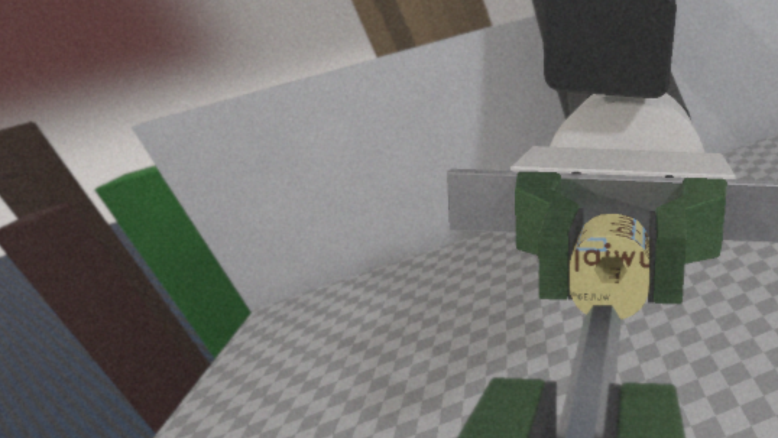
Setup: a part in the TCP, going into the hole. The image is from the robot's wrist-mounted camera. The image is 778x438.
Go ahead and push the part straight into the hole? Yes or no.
Yes. It's lined up and straight, so push it straight in.
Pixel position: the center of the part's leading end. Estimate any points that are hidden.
[602, 318]
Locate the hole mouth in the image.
[610, 270]
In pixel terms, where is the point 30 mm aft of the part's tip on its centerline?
[585, 424]
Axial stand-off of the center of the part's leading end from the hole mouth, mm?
23.0 mm
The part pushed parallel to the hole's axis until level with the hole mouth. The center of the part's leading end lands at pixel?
[610, 270]
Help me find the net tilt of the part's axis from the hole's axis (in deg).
0 degrees
